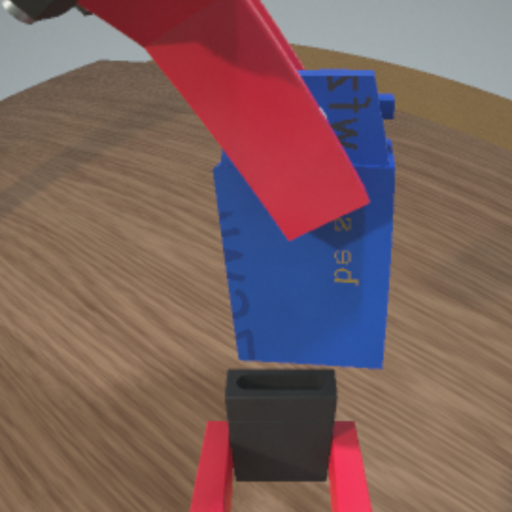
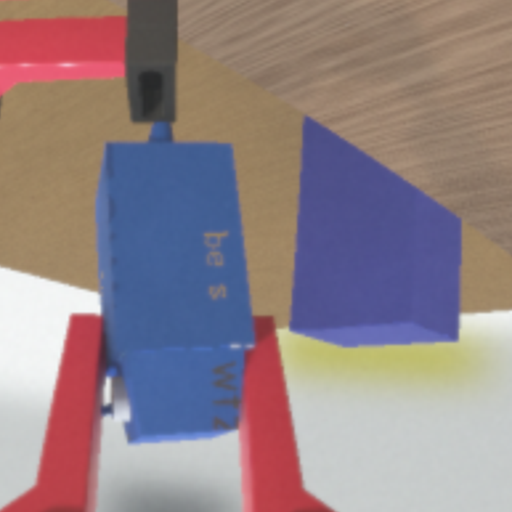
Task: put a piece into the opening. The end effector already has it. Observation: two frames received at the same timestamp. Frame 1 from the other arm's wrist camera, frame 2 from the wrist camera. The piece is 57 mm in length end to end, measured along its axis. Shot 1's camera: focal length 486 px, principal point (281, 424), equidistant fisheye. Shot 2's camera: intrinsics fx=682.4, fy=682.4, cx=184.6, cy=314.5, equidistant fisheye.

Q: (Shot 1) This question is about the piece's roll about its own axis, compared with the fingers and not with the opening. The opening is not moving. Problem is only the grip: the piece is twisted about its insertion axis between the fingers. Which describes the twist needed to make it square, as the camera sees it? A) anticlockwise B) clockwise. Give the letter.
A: A
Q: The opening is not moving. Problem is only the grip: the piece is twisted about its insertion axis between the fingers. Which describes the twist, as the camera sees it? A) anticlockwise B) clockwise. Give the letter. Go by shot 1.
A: B
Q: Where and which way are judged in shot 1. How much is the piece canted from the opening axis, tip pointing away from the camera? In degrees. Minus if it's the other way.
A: -5
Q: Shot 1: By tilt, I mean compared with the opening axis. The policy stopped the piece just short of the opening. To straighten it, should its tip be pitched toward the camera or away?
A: Its tip should be pitched away from the camera.
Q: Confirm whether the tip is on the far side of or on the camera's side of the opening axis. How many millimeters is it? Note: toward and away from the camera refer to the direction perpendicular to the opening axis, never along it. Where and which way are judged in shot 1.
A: 1.2 mm to the far side
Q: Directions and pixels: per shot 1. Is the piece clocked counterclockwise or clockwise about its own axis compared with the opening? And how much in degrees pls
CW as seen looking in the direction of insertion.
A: 10° clockwise
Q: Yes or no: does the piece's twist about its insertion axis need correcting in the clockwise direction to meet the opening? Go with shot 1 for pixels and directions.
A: No
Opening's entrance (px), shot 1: (281, 382)
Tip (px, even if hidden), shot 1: (316, 357)
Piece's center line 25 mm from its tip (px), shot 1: (314, 247)
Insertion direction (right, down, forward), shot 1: [0.00, 0.64, 0.77]
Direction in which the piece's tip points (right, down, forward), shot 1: [0.06, 0.71, 0.70]
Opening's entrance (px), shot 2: (151, 96)
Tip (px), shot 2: (156, 144)
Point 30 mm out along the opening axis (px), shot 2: (147, 248)
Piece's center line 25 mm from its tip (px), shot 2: (165, 264)
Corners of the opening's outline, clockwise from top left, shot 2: (137, 71), (163, 71), (164, 119), (141, 118)
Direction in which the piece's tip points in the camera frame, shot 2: [-0.08, -0.97, 0.23]
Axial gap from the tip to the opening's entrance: 6.6 mm
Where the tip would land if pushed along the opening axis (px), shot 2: (156, 114)
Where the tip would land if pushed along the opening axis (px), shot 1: (315, 379)
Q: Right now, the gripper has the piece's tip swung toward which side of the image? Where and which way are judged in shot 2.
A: Left
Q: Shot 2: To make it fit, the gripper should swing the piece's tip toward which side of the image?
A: Right
